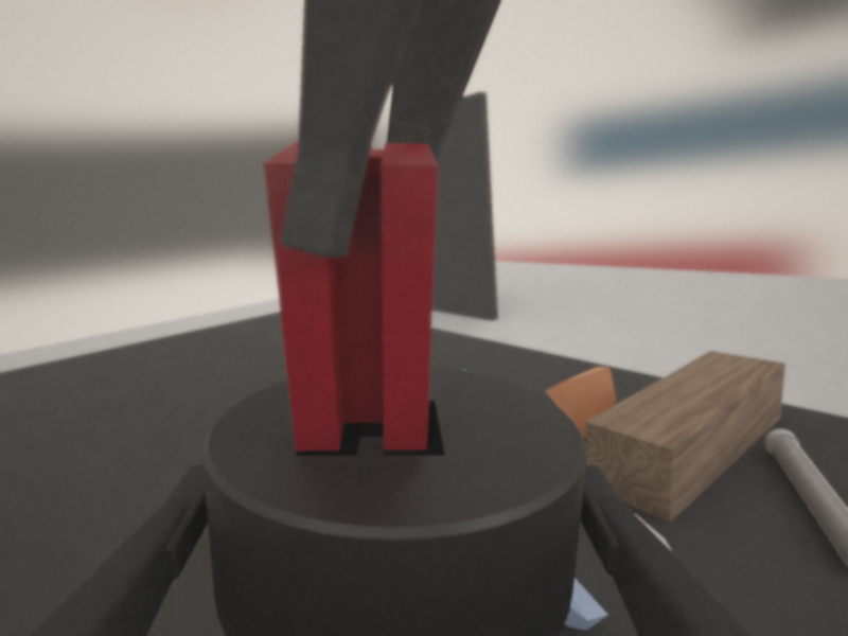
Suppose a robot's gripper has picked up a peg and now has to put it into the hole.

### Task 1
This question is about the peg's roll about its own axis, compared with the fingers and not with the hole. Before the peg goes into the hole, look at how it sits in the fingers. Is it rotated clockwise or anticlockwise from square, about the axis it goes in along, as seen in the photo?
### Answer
It's rotated anticlockwise from square.

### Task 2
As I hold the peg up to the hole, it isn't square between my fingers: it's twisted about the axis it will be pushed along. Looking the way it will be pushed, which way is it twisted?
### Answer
Counterclockwise

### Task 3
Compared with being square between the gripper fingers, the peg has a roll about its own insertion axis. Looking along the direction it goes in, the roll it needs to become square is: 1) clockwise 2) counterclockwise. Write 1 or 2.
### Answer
1

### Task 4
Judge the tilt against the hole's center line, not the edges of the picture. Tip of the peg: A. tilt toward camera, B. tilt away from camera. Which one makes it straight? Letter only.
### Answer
A

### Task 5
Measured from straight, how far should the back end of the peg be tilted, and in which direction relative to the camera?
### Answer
14°, away from the camera

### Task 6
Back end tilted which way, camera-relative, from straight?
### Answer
Toward the camera.

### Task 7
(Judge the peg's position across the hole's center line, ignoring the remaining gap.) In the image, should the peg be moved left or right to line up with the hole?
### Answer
Right

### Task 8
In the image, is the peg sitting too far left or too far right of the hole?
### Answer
Left

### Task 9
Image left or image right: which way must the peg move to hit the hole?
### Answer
Image right

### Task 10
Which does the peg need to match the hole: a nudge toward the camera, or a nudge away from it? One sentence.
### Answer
It needs a nudge away from the camera.

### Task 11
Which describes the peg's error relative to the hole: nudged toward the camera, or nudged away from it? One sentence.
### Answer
It's nudged toward the camera.

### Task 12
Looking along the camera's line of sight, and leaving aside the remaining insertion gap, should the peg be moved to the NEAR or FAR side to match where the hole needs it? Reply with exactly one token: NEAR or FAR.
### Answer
FAR
